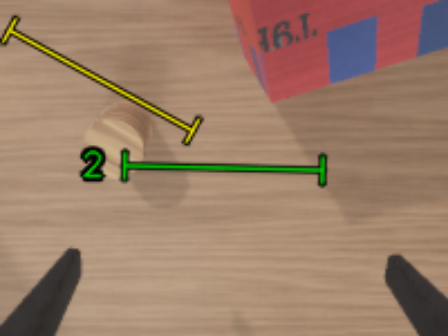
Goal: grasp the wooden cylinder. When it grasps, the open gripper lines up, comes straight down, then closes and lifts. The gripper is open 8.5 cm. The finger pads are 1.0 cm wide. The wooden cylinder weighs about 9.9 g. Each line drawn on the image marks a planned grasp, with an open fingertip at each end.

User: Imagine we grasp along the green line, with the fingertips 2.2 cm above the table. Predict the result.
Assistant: A finger hits the wooden cylinder on the way in.
